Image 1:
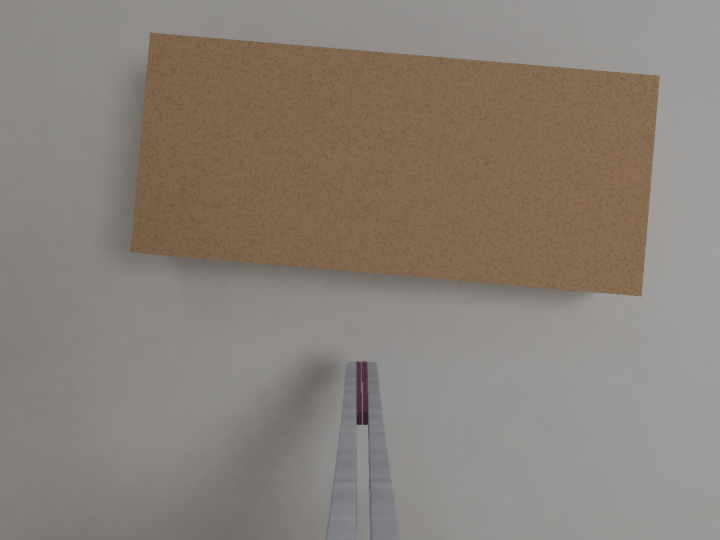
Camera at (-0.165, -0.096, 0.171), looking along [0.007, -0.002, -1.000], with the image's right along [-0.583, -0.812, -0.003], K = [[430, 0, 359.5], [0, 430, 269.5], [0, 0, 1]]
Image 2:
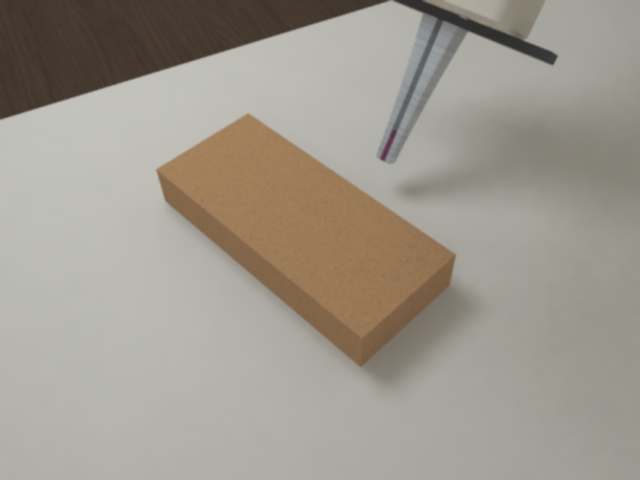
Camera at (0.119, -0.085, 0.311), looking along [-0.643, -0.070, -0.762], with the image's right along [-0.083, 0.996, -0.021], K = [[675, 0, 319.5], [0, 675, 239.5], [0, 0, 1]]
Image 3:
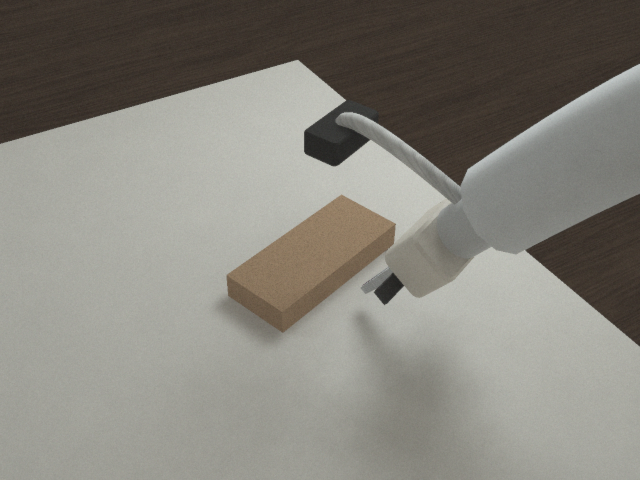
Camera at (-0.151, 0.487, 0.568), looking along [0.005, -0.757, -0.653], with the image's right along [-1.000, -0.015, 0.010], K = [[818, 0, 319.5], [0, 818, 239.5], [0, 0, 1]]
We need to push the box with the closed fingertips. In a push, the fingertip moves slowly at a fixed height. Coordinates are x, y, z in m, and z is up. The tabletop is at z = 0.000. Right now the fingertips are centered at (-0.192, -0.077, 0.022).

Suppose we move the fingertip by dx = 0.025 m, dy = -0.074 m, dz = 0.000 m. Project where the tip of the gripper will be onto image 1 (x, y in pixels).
(493, 186)

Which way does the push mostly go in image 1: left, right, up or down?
up

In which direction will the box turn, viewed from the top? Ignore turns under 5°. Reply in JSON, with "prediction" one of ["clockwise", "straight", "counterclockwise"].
{"prediction": "counterclockwise"}
